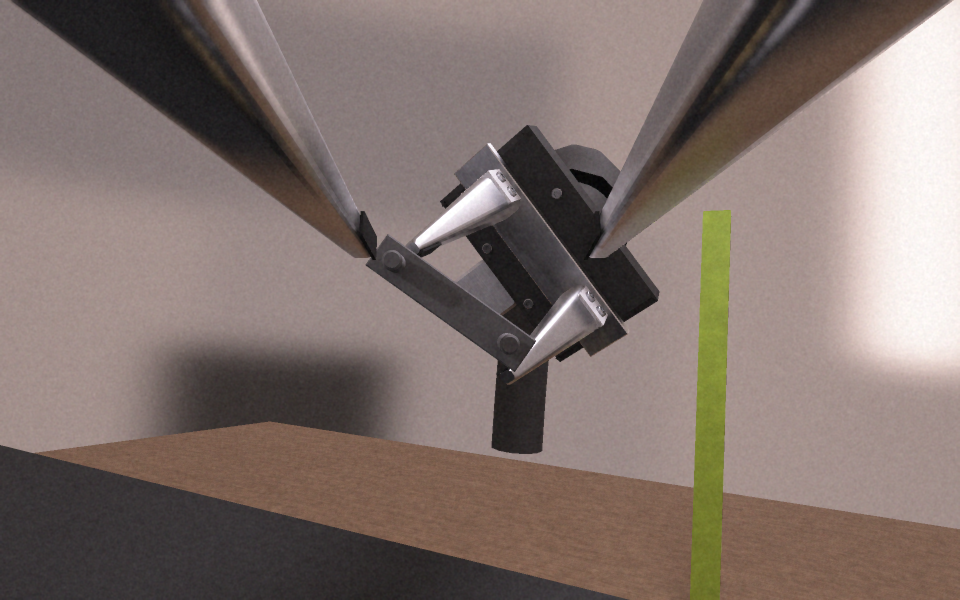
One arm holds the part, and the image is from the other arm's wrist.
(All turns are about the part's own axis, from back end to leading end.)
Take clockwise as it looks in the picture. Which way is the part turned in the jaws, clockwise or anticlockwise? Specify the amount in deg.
Anticlockwise, 18°
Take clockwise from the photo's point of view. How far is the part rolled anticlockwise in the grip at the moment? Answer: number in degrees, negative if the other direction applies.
18
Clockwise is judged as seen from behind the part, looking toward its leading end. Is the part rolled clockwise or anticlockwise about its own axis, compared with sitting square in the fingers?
Clockwise
